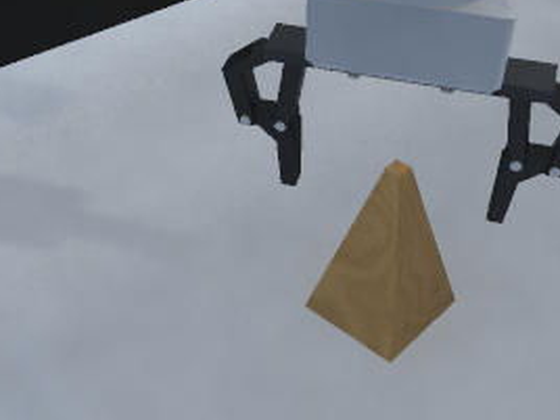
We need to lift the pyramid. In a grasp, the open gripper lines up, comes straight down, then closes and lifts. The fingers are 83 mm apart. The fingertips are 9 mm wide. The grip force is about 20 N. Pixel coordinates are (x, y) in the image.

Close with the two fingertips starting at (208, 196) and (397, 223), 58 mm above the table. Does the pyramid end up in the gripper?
No.
